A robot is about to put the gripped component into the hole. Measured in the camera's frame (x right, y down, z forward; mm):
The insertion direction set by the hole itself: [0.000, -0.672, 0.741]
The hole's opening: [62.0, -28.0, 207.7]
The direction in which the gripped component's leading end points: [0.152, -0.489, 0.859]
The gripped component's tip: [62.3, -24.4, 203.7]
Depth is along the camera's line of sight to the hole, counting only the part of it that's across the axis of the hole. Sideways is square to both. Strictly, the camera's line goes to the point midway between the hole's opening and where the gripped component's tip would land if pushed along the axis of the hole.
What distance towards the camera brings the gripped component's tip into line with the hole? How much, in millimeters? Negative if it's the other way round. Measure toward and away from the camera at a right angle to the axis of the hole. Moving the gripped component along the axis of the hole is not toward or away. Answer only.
0
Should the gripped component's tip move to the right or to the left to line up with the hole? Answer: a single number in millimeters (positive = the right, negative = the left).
0
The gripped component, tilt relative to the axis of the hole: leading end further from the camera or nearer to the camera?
Further
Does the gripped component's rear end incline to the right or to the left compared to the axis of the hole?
Left
